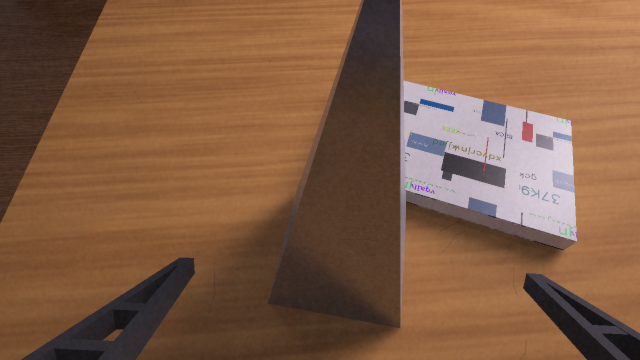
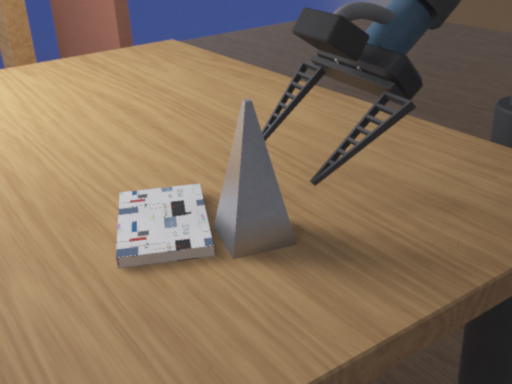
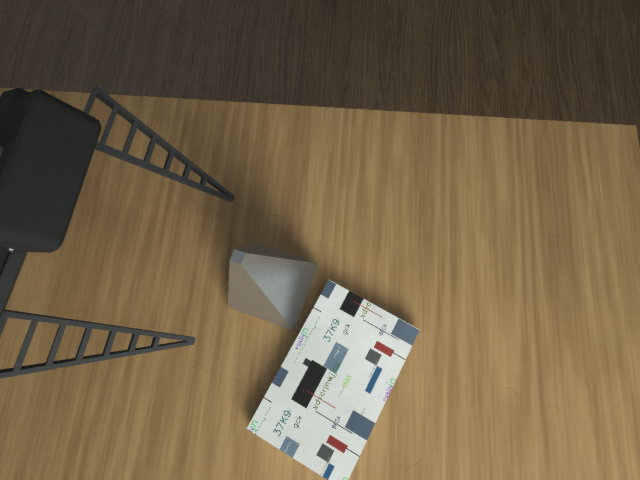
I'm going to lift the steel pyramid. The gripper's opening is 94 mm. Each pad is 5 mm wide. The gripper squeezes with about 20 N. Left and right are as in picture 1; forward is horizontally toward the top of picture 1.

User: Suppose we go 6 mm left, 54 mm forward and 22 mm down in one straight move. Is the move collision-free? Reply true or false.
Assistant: true
